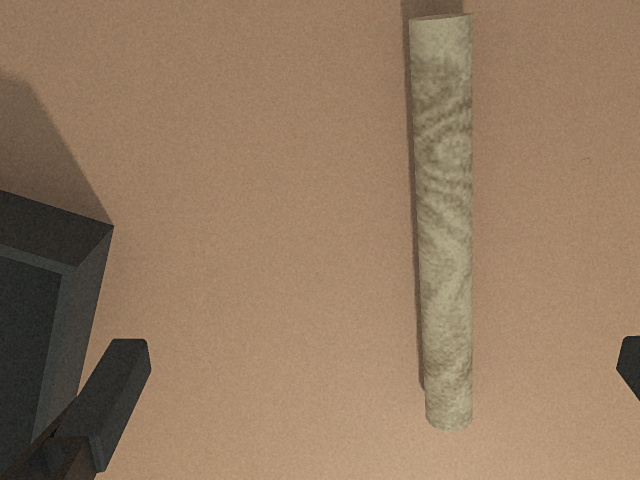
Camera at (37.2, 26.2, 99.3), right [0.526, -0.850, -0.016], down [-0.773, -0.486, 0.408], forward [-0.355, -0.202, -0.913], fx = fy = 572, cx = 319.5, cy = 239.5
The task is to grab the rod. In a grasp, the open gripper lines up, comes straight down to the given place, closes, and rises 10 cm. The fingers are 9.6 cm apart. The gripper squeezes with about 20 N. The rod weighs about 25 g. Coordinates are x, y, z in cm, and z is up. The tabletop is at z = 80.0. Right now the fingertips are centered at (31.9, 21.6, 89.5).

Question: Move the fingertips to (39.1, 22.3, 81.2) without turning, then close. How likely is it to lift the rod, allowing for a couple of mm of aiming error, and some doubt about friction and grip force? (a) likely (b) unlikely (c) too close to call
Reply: b

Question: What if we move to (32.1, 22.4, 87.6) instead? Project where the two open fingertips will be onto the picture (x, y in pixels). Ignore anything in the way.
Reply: (145, 287) and (562, 284)

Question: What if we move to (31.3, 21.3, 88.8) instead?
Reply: (155, 363) and (591, 361)

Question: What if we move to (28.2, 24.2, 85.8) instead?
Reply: (47, 328) and (391, 327)
